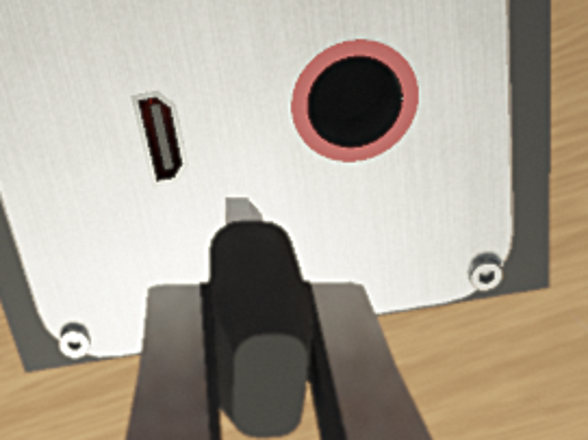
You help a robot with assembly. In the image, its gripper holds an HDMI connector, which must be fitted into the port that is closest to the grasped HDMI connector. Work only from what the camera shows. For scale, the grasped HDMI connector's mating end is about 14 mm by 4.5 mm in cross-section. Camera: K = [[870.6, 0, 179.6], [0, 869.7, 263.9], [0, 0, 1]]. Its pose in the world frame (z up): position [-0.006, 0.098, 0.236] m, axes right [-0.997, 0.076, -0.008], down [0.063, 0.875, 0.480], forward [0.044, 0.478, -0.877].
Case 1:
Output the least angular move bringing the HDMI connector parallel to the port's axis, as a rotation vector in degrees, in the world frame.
[-2, 2, 0]
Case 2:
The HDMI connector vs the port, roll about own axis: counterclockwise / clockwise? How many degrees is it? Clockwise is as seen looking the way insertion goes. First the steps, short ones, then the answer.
Across its tip, its midline runs from [223, 249] to [260, 249]
Matched to the port, that would run from [223, 253] to [260, 246]
So it's rolled about 11° clockwise
Answer: 11 degrees clockwise
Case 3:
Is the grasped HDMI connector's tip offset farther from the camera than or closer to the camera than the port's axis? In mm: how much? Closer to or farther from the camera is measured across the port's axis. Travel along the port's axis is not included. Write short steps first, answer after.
Tip at [241, 249], port at [162, 139]
Gap along the axis ≈ 41.3 mm
Pushed straight in, it lands at [228, 132]
Its miss has a component of 5.0 px closer to the camera
Scale that way ≈ 5.77 px/mm
Offset = 5.0 / 5.77 = 0.9 mm
Answer: 0.9 mm closer
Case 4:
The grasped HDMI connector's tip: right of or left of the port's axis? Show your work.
Tip at [241, 249], port at [162, 139]
Gap along the axis ≈ 41.3 mm
Pushed straight in, it lands at [228, 132]
Its miss has a component of 66.3 px right
Scale that way ≈ 6.1 px/mm
Offset = 66.3 / 6.1 = 10.9 mm
Answer: Right
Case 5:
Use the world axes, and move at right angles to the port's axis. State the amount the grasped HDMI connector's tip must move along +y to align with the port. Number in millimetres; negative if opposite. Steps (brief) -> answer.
Move right ≈ -10.9 mm, along [-1.00, 0.05, 0.00]
Move farther from the camera ≈ 0.9 mm, along [0.05, 1.00, 0.00]
y: -10.9 × 0.05 + 0.9 × 1.0 = 0.4 mm
Answer: 0.4
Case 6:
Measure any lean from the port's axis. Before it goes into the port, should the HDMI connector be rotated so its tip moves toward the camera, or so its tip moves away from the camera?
It should be rotated so its tip moves toward the camera.
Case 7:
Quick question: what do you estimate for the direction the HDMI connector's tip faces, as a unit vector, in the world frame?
[0.03, 0.03, -1.00]
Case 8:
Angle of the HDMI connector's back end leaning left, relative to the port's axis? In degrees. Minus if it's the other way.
-2
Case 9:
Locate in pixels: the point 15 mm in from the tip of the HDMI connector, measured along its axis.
[253, 310]
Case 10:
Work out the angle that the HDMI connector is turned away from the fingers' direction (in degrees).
11
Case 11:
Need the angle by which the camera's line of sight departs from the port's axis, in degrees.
21
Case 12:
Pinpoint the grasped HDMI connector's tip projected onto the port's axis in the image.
[153, 257]
